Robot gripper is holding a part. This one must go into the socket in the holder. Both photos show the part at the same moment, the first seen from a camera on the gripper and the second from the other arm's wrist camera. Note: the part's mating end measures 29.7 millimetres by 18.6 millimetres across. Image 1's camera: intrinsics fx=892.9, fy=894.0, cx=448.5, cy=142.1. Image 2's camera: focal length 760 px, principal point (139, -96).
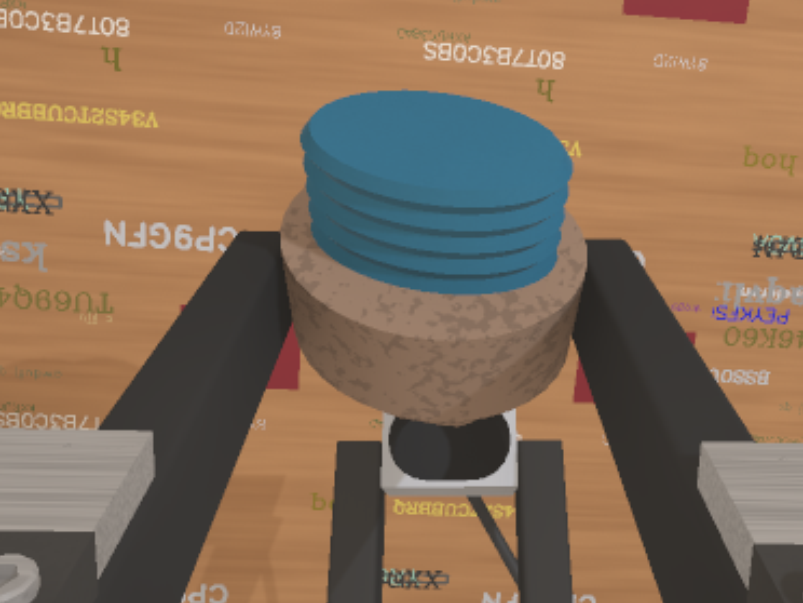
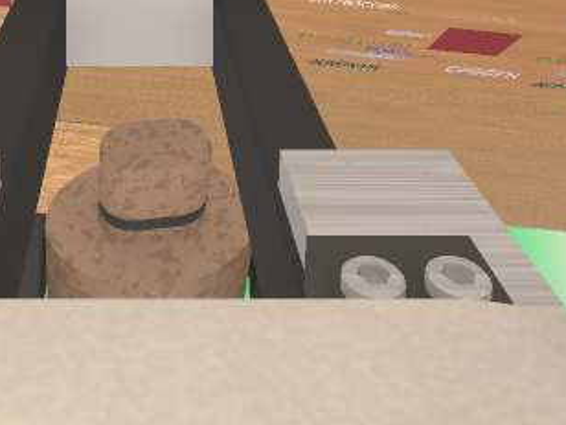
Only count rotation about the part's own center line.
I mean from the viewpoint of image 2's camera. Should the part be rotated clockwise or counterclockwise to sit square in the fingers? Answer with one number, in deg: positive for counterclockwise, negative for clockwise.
-10
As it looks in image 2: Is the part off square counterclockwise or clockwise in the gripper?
counterclockwise
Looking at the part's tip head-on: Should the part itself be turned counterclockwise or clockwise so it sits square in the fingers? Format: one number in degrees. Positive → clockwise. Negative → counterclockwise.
10
